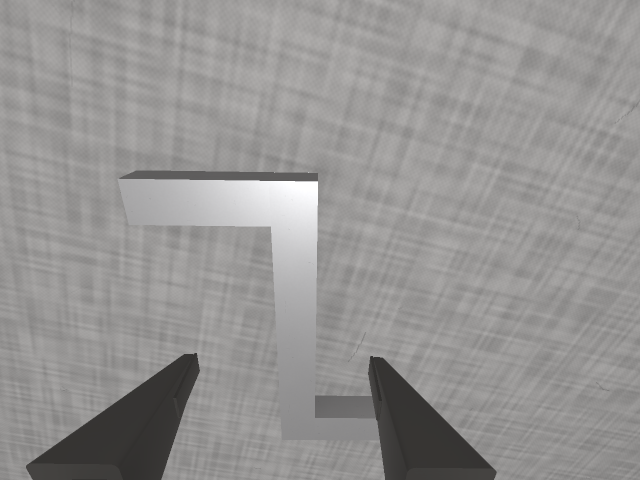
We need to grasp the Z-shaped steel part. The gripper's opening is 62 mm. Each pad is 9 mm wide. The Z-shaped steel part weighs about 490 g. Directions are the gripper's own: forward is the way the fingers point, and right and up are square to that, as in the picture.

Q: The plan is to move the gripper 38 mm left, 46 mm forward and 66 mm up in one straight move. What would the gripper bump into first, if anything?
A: The Z-shaped steel part

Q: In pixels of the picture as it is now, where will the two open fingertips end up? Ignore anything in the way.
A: (121, 151) and (275, 155)
